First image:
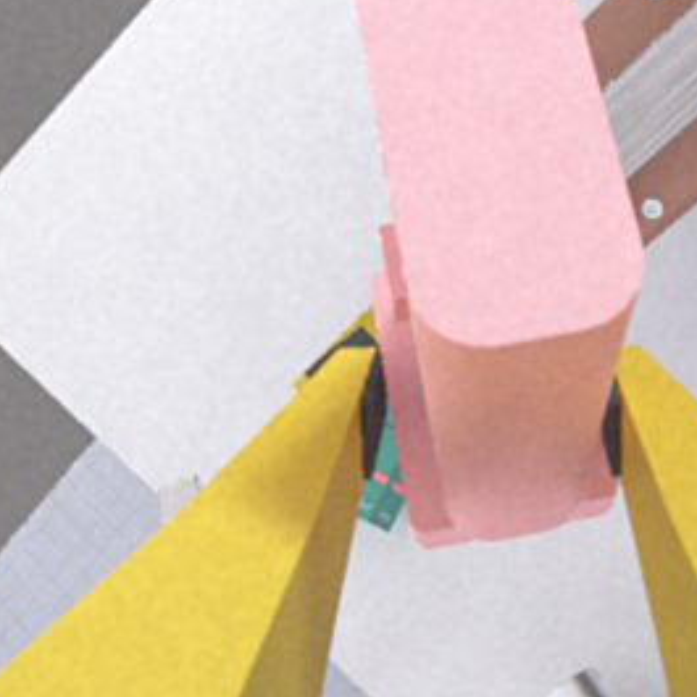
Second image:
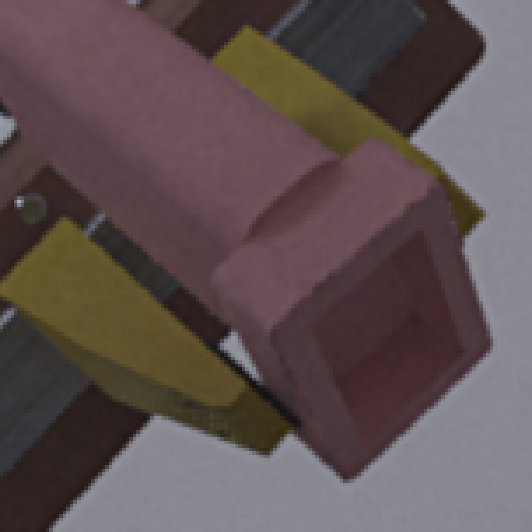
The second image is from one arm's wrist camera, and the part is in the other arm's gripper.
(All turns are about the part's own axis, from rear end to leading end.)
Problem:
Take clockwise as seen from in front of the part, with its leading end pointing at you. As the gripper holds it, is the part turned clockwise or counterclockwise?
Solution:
clockwise

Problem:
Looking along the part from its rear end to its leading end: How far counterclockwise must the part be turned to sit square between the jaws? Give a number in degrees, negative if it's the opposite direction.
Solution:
-10.4

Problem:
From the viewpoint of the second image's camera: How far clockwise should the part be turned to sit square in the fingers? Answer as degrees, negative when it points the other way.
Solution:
-10.4

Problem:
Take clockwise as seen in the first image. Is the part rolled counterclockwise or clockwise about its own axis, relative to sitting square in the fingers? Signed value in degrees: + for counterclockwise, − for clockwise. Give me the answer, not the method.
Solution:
10.4

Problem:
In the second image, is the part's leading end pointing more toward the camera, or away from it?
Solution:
toward
